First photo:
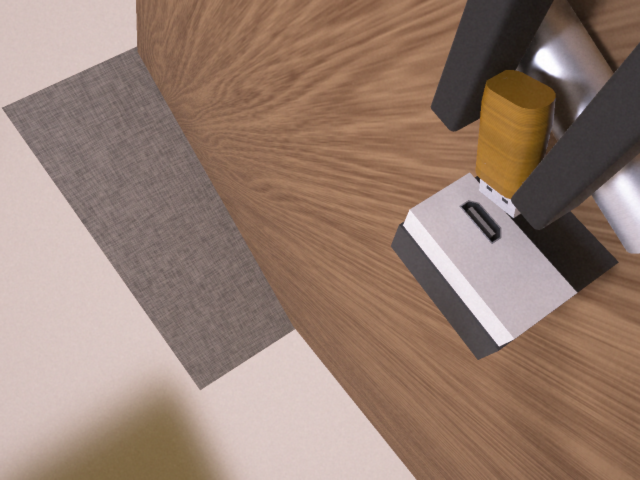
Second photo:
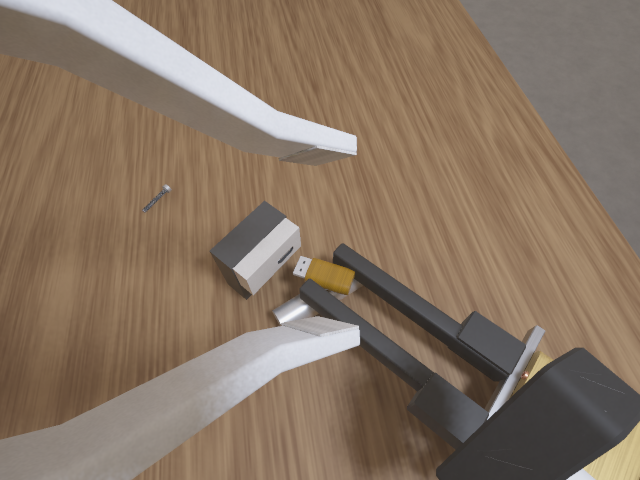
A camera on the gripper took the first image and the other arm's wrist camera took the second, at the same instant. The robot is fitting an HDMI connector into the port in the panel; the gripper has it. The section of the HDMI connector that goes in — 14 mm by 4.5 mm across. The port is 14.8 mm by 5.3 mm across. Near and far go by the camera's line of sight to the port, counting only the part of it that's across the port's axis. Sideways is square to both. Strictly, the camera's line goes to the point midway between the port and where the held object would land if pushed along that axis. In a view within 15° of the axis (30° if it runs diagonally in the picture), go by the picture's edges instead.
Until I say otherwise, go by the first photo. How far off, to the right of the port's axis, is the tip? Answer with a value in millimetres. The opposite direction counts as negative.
+0.9
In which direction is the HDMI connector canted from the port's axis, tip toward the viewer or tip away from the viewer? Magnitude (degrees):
4 deg toward
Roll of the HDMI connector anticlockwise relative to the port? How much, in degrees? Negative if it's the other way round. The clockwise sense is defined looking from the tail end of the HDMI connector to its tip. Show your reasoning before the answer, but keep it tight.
Across its tip, its midline runs from (484, 187) to (519, 214)
Matched to the port, that would run from (484, 188) to (519, 214)
So it's rolled about 2° clockwise
Answer: -2
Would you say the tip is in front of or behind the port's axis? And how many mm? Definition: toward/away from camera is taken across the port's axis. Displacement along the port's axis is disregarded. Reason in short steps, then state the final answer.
The first photo: tip at (501, 200), port at (482, 220)
The second photo: tip at (296, 265), port at (285, 255)
Let g be the gap along the axis, d the offset away from the first photo's camera, and s the offset to the right in the first photo
s ≈ 0.9 mm
In the first photo it looks 7.6 mm out along the axis: 0.52 g + 0.86 d = 7.6
In the second photo it looks 10.2 mm out along the axis: 0.93 g + 0.37 d - 0.01 s = 10.2
Solving: g = 9.8 mm, d = 2.9 mm
Answer: 2.9 mm behind
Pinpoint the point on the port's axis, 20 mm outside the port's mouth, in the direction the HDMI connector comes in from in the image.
(506, 189)
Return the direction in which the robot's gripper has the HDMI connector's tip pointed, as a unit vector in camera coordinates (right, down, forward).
[0.19, 0.60, 0.77]
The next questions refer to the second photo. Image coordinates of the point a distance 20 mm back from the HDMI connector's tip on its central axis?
(324, 274)
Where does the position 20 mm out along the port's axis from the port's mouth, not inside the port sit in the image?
(308, 272)
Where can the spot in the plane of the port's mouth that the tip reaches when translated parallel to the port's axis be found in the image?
(286, 257)
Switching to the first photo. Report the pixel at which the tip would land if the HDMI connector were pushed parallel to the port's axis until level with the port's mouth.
(490, 215)
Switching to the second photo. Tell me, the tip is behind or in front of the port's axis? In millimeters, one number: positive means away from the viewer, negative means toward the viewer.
+3.0
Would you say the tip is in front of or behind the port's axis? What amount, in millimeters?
3.0 mm behind
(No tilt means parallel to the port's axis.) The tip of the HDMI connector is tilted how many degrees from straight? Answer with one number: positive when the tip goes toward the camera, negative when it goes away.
+5°
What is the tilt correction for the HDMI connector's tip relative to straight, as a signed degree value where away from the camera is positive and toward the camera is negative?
+5°
